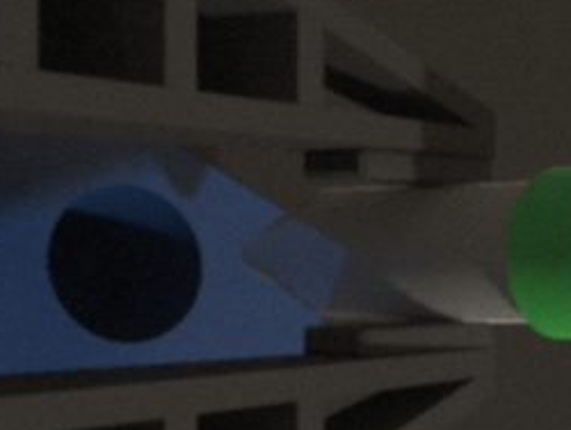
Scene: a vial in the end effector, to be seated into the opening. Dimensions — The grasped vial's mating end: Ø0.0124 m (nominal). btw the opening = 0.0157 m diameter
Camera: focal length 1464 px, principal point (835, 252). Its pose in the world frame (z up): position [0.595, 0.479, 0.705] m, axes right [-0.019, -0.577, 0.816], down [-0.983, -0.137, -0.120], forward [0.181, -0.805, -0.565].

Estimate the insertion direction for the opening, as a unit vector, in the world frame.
[0.00, 0.00, -1.00]
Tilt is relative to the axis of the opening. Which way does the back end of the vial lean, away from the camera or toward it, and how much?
Away from the camera, 5 degrees.
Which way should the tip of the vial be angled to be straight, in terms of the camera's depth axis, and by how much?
Away from the camera, 5°
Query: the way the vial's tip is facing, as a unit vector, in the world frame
[0.10, 0.13, -0.99]
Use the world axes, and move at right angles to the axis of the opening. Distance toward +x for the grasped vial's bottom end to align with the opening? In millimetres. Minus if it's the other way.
-1.1
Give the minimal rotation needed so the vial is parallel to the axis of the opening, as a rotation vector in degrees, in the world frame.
[-8, 6, 0]
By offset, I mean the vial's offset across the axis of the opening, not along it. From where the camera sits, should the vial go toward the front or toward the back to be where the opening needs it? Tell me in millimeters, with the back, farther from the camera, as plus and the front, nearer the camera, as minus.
-7.8 mm
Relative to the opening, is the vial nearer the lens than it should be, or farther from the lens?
Farther
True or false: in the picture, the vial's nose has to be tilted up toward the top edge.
False
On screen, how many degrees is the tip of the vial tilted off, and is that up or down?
8°, up
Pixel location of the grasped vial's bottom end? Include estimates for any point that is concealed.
(254, 252)
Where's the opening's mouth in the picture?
(128, 263)
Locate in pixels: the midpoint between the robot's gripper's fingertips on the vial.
(465, 252)
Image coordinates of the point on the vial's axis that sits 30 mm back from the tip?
(488, 252)
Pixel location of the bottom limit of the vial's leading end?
(256, 268)
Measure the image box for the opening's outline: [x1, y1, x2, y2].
[47, 184, 202, 343]
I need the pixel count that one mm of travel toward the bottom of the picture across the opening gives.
10.3
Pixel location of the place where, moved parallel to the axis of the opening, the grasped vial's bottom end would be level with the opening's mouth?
(203, 263)
